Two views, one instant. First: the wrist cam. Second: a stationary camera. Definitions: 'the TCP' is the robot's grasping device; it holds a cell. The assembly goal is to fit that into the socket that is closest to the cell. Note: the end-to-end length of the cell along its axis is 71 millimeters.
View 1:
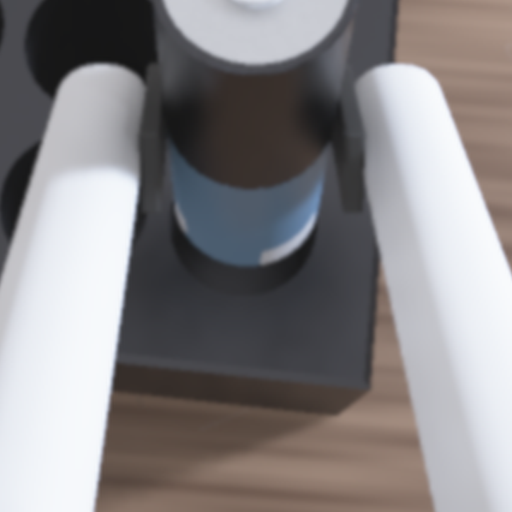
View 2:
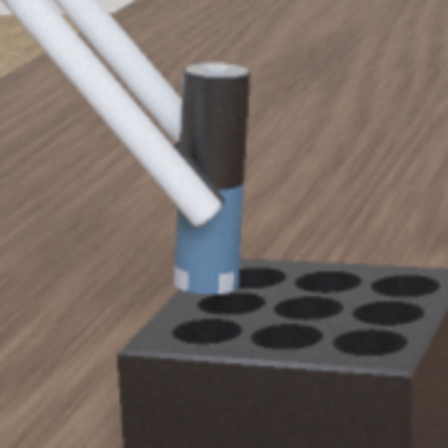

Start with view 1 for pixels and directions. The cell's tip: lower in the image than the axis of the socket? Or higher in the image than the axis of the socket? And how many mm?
0 mm
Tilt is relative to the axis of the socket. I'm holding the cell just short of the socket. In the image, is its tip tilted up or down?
Down
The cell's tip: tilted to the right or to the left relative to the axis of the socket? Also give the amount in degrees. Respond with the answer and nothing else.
Right, 1.3°
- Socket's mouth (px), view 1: [243, 222]
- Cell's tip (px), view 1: [246, 196]
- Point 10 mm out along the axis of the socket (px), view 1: [245, 208]
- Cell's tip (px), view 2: [205, 284]
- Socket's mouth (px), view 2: [207, 331]
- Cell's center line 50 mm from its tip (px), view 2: [213, 133]
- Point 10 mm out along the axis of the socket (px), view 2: [205, 302]
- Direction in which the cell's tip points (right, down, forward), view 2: [-0.01, 0.93, 0.37]
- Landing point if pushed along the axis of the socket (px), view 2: [208, 331]
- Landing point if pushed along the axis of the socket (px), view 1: [243, 219]
